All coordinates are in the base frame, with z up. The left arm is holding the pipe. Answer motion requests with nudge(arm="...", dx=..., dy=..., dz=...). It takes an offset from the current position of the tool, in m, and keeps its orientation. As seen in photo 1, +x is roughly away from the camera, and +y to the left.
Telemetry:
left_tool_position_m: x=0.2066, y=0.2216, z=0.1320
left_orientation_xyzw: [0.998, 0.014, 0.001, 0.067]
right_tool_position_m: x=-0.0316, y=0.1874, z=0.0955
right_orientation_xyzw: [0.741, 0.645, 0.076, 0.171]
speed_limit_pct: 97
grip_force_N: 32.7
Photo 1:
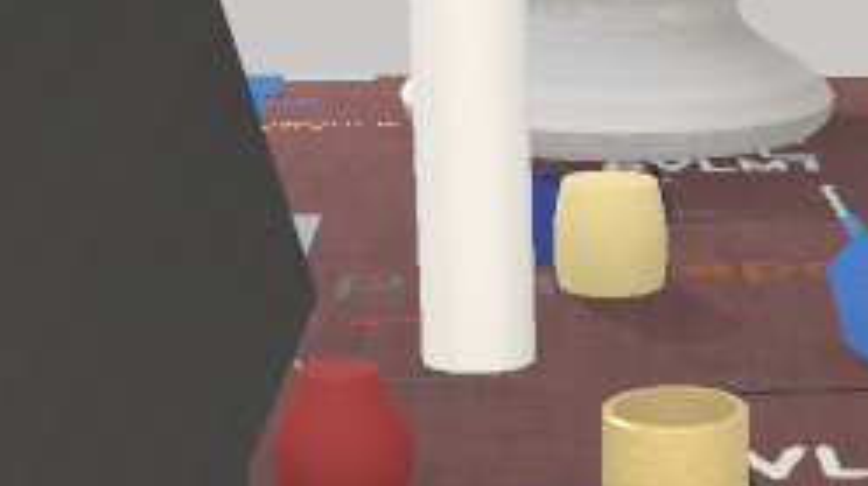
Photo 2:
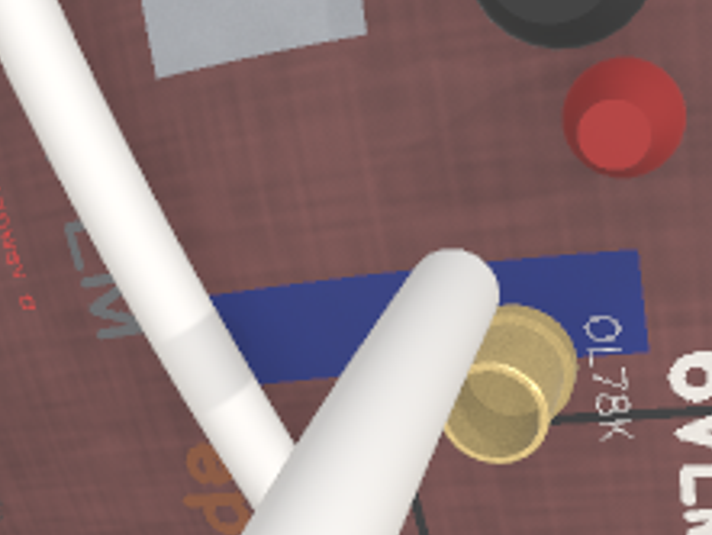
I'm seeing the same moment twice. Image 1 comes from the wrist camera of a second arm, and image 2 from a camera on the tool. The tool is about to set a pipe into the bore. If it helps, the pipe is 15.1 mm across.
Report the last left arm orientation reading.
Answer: [0.998, 0.014, 0.001, 0.067]

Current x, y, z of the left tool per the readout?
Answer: x=0.2066, y=0.2216, z=0.1320
